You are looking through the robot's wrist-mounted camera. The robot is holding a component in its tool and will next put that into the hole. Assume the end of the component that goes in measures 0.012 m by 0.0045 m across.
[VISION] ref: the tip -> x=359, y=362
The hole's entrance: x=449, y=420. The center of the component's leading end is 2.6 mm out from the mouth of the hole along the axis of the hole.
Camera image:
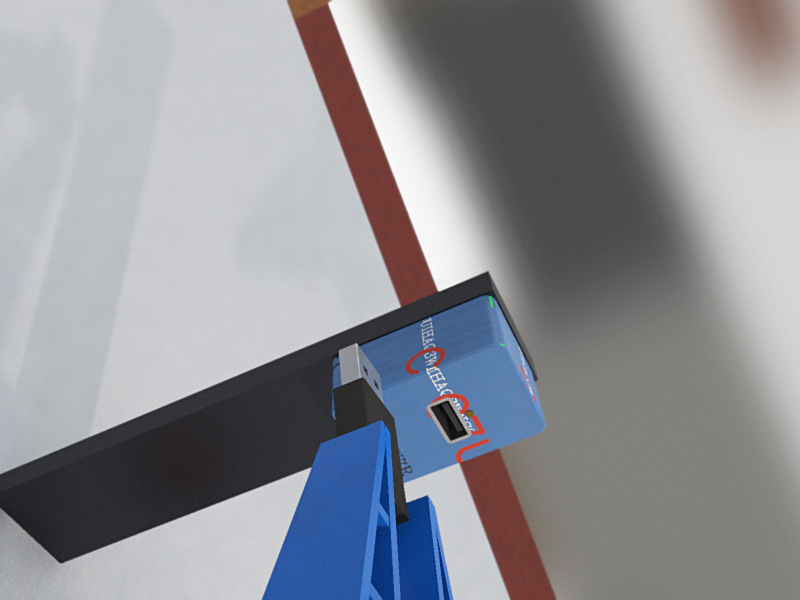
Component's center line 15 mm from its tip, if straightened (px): x=360, y=407
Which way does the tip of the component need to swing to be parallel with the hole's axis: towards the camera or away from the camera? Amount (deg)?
Away, 7.5°
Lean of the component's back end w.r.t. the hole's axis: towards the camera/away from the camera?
Away
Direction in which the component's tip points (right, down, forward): [-0.11, -0.66, 0.74]
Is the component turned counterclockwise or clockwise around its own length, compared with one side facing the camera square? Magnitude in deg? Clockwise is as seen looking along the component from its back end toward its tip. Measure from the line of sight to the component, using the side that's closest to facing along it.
Counterclockwise, 21.8°
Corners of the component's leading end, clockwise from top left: x=338, y=349, x=356, y=342, x=380, y=375, x=362, y=382
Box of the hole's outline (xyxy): [429, 399, 468, 441]
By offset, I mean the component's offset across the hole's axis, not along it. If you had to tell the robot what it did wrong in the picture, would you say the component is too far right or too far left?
I'd say it's too far left.
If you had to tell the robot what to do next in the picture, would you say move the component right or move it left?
I'd say move it right.
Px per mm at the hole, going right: 4.2
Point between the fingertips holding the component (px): x=379, y=475
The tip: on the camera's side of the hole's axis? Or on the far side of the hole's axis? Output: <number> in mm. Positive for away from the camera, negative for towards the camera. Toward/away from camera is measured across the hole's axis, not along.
-22
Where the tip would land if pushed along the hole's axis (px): x=359, y=355
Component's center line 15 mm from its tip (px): x=365, y=413
